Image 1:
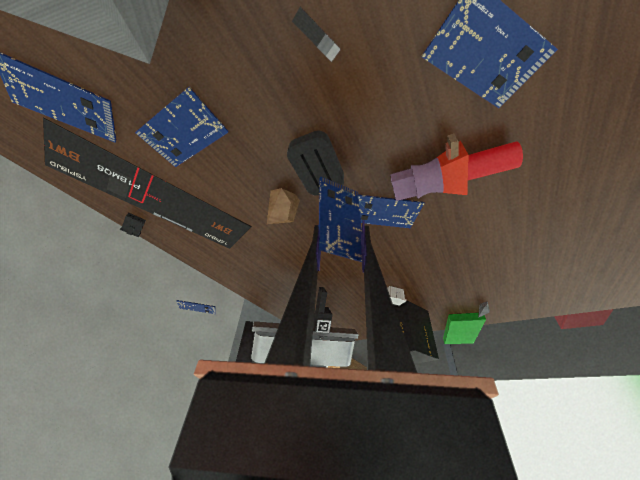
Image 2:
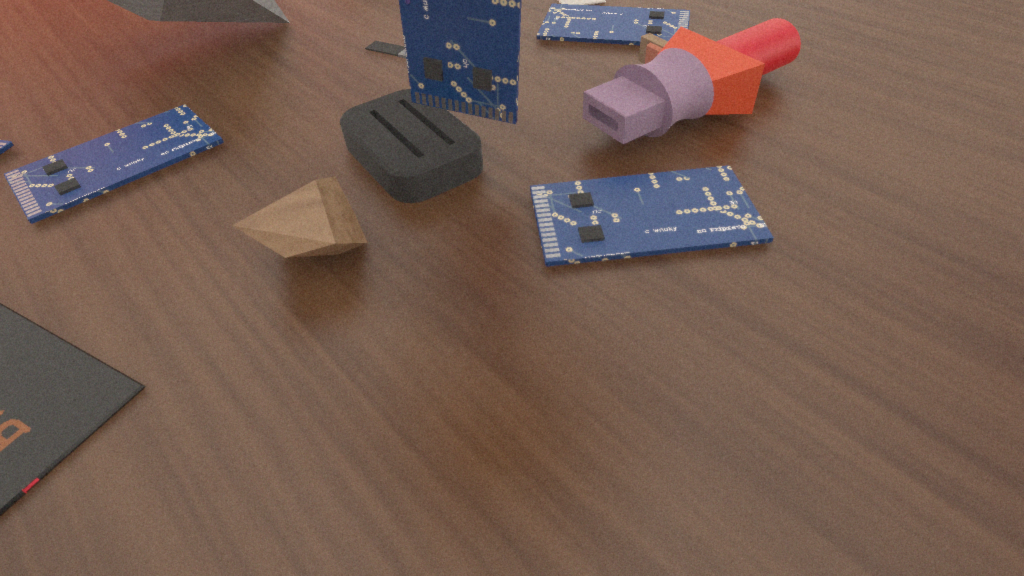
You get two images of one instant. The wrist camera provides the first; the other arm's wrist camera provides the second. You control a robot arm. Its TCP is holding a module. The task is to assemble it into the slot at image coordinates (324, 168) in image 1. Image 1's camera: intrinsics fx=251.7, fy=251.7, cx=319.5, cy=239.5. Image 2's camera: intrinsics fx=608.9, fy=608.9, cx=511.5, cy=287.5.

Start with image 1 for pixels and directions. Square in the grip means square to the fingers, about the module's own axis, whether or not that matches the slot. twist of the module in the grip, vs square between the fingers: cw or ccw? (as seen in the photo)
cw
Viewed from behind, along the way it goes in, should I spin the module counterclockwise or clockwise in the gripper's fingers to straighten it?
counterclockwise
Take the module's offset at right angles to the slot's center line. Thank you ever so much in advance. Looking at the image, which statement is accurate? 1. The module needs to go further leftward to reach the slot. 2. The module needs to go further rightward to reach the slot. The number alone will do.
1
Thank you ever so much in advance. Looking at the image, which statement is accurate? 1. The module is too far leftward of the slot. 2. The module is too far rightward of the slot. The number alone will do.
2
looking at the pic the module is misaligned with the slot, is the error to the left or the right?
to the right
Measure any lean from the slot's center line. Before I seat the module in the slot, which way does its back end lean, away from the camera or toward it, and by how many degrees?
Away from the camera, by 7 degrees.
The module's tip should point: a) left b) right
b
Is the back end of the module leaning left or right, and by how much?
Right, 2°
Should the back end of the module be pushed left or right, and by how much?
Left, 2°
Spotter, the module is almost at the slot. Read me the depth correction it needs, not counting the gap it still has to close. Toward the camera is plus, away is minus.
+9.0 mm
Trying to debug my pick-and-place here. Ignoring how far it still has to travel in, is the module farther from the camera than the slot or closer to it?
Farther
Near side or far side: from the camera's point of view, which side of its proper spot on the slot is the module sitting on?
Far side
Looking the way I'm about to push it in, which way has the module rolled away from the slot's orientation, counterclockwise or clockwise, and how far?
Counterclockwise, 38°.
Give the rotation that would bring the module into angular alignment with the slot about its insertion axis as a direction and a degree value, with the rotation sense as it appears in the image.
clockwise 38 deg
